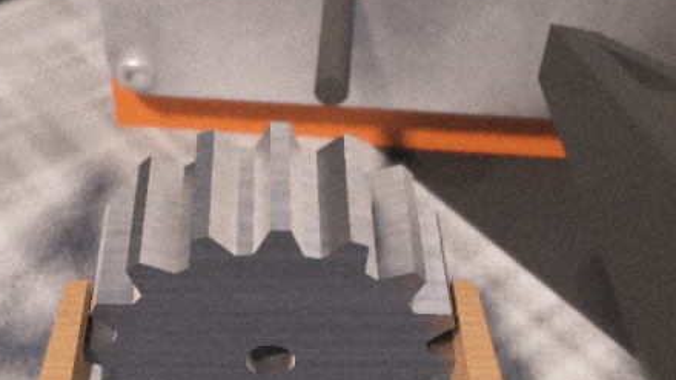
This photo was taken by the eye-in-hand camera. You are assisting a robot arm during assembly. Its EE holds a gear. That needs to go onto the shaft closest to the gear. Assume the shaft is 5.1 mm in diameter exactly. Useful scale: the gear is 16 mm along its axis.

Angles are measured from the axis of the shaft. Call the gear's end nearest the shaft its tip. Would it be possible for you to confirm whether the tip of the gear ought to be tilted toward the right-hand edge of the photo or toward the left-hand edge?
It ought to be tilted toward the right-hand edge.
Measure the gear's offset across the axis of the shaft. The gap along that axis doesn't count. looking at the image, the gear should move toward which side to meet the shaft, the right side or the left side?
the right side
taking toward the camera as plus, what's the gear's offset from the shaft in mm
+3.9 mm
